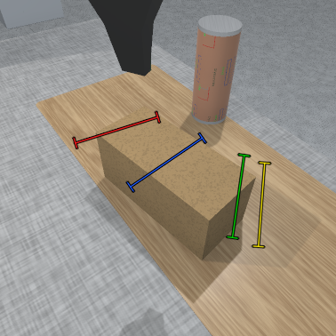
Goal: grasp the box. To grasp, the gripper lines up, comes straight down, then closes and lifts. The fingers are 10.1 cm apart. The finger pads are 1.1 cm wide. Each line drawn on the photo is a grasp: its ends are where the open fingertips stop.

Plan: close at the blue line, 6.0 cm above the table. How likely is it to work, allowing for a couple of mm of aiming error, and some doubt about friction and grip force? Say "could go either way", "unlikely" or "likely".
likely
